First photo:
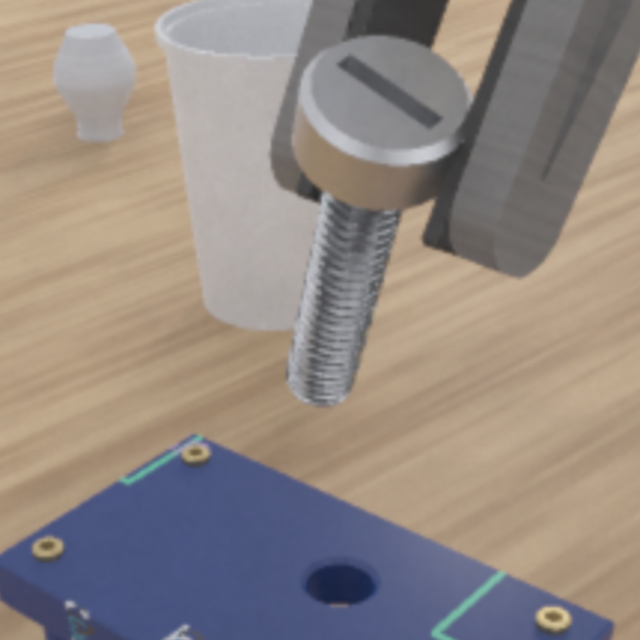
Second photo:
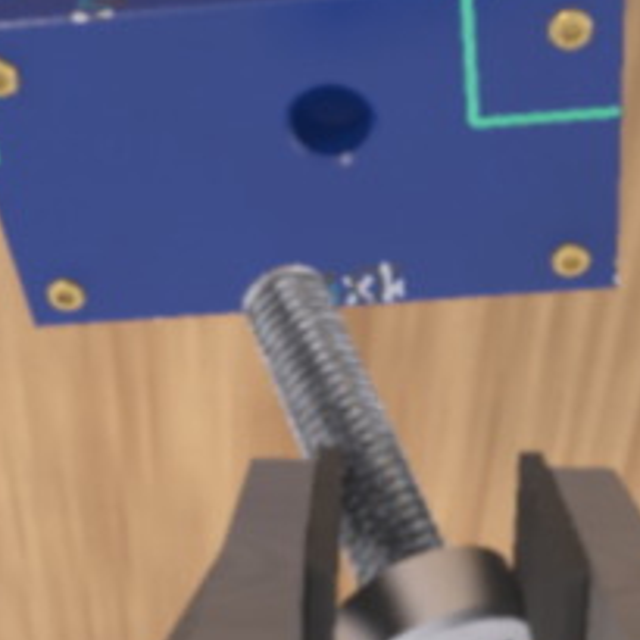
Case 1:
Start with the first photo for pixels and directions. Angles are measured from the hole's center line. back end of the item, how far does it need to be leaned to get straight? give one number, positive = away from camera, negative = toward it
+23°

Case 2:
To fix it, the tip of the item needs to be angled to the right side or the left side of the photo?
It needs to be angled to the right side.

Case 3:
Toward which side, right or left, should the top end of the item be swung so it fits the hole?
left

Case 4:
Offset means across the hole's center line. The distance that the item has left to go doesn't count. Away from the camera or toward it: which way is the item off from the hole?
away

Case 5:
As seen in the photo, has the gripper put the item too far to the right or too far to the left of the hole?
It has put it too far to the left.

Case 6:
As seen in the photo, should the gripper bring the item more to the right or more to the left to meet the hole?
It should bring it more to the right.

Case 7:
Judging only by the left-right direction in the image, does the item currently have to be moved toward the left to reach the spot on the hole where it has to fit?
No
